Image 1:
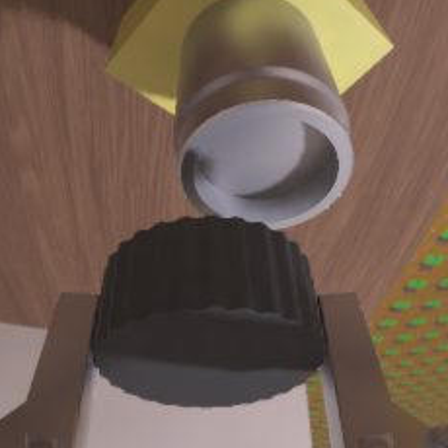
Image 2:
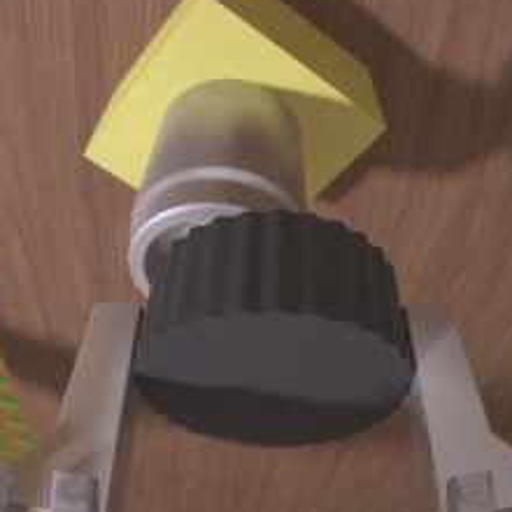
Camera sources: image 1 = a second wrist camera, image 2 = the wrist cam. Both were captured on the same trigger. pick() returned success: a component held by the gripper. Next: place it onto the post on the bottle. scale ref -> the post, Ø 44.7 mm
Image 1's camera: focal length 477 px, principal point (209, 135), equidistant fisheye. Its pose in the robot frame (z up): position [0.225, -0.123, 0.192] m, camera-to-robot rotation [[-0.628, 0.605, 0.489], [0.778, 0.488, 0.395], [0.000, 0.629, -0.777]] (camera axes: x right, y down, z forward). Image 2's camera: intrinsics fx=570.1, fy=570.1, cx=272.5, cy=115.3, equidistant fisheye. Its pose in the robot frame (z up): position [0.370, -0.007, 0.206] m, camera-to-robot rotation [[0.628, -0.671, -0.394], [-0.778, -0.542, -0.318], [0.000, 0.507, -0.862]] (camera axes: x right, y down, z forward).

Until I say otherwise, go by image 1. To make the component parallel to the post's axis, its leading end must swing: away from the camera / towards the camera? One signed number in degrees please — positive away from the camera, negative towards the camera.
-2
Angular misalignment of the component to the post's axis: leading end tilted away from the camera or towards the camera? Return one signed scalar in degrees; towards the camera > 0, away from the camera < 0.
-2
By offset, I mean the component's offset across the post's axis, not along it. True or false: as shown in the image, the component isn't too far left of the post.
False
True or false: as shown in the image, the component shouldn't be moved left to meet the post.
True
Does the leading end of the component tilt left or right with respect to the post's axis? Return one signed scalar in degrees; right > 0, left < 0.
-1
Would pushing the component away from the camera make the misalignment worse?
Yes
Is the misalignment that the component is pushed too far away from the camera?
Yes
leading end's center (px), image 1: (207, 285)
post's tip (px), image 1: (266, 175)
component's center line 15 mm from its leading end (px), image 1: (209, 339)
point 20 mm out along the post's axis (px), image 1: (274, 238)
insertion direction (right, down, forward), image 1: [0.00, -0.63, 0.78]
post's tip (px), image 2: (215, 273)
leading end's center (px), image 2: (274, 298)
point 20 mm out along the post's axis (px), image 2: (208, 336)
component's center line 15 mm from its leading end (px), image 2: (273, 360)
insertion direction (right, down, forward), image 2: [0.00, -0.51, 0.86]
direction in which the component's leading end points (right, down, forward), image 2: [0.02, -0.54, 0.84]
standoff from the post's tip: 22 mm
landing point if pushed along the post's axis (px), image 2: (274, 227)
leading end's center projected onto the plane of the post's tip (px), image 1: (207, 217)
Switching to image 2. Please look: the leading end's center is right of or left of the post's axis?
right
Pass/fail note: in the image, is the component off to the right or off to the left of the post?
Off to the right
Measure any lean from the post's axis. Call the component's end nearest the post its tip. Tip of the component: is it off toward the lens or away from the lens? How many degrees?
Toward the lens, 2°
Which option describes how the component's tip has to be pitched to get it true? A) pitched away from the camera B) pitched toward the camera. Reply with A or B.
A
